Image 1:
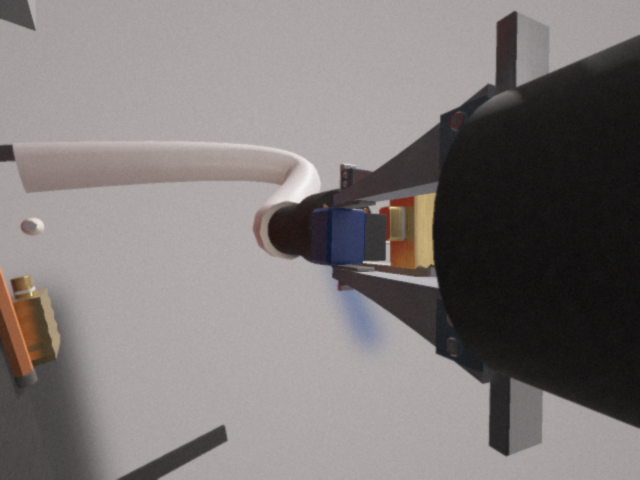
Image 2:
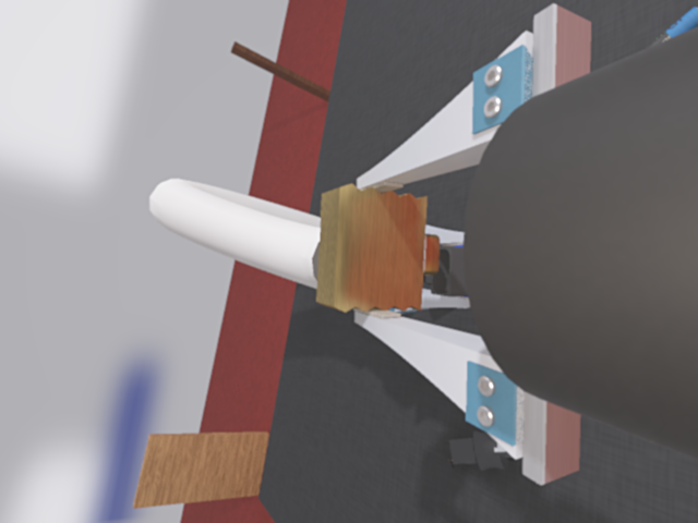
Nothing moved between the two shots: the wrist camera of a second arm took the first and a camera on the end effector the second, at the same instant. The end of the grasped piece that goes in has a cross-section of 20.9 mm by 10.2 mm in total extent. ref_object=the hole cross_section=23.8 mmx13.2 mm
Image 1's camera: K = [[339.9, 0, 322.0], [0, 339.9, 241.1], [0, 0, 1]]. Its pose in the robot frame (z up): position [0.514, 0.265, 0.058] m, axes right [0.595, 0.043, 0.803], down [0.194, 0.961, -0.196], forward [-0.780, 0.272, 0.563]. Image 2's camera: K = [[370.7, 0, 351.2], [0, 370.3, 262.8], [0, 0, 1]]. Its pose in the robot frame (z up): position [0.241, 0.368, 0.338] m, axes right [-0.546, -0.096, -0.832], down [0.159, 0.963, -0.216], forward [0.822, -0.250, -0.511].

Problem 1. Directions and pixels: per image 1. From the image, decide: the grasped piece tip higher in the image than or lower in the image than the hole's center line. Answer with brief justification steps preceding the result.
Tip at [384, 223], hole at [376, 237]
Gap along the axis ≈ 8.3 mm
Pushed straight in, it lands at [373, 223]
Its miss has a component of 14.4 px up in the image
Scale that way ≈ 1.72 px/mm
Offset = 14.4 / 1.72 = 8.4 mm
=> higher
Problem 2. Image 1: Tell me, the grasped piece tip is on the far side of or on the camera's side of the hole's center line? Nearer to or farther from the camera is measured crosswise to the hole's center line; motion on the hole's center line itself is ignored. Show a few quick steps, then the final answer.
Tip at [384, 223], hole at [376, 237]
Gap along the axis ≈ 8.3 mm
Pushed straight in, it lands at [373, 223]
Its miss has a component of 3.9 px away from the camera
Scale that way ≈ 1.13 px/mm
Offset = 3.9 / 1.13 = 3.5 mm
=> far side
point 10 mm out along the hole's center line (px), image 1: [389, 238]
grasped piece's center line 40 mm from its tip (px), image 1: [429, 224]
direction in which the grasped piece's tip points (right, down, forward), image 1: [-0.85, 0.02, -0.53]
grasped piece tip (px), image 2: [433, 254]
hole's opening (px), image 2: [440, 271]
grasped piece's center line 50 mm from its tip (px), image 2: [347, 248]
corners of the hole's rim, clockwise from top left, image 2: [433, 249], [450, 248], [449, 294], [432, 292]
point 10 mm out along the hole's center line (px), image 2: [426, 271]
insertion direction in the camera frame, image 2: [0.88, 0.01, 0.47]
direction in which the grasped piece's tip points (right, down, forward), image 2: [0.88, 0.04, 0.47]
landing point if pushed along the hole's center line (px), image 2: [445, 255]
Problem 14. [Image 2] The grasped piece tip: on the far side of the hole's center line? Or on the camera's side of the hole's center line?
camera's side
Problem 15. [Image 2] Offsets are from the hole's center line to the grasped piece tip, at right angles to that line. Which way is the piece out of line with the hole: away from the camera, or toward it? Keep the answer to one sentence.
It is out of line toward the camera.
